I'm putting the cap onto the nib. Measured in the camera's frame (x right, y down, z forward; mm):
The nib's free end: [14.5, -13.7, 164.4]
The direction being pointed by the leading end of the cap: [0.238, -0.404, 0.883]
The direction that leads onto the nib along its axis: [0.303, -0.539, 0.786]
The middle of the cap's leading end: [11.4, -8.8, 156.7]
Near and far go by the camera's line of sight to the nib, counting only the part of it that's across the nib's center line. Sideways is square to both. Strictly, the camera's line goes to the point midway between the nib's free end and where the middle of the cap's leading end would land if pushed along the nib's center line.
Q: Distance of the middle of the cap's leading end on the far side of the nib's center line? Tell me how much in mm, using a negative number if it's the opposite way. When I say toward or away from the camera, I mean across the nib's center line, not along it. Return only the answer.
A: -0.2

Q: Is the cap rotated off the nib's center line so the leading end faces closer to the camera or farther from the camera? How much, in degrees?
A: 10° farther

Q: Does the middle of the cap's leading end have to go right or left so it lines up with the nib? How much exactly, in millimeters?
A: 0.3 mm right

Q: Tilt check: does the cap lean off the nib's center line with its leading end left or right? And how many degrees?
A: 0°
